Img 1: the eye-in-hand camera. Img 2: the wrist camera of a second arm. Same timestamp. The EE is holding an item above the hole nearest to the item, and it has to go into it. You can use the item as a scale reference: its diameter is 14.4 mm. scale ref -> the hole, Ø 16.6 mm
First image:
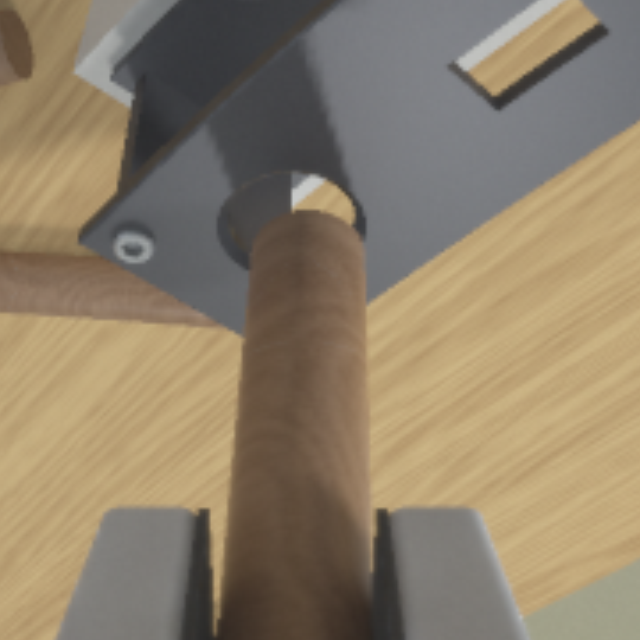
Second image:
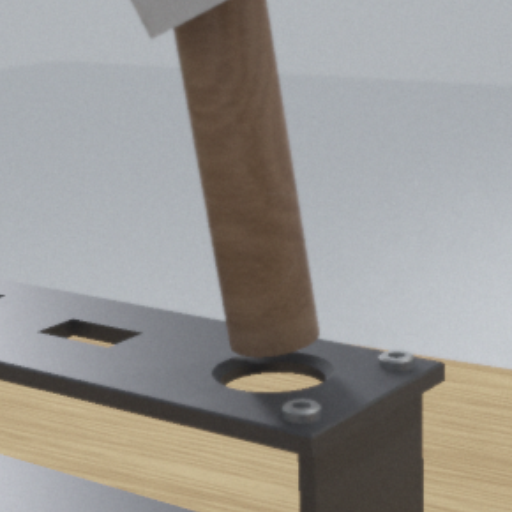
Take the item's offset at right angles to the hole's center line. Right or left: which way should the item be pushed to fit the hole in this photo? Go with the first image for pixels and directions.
It should be pushed to the left.
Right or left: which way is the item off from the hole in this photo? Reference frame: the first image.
It's off to the right.
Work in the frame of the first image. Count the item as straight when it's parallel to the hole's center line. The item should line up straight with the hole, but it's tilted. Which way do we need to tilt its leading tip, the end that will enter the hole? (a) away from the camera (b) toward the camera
b
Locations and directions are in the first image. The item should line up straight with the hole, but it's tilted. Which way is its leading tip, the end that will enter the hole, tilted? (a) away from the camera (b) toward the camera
a
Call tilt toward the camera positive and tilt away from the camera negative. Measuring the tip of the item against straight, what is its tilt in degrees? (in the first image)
-7°
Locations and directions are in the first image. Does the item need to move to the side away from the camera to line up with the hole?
No
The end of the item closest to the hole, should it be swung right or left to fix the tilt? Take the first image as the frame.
It should be swung left.
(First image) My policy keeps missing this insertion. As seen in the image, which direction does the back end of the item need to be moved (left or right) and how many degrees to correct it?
Right, 2 degrees
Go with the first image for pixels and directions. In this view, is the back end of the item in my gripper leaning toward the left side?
Yes
